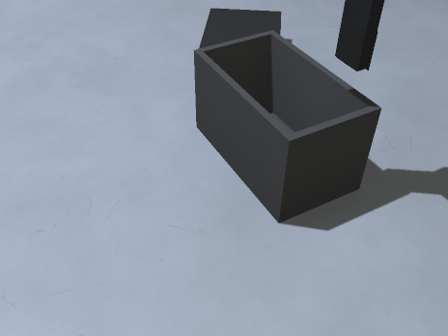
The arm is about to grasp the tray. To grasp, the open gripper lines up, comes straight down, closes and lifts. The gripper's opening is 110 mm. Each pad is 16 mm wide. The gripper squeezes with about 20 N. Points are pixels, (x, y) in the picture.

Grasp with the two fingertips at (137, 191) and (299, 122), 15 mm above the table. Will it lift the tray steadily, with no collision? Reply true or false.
false
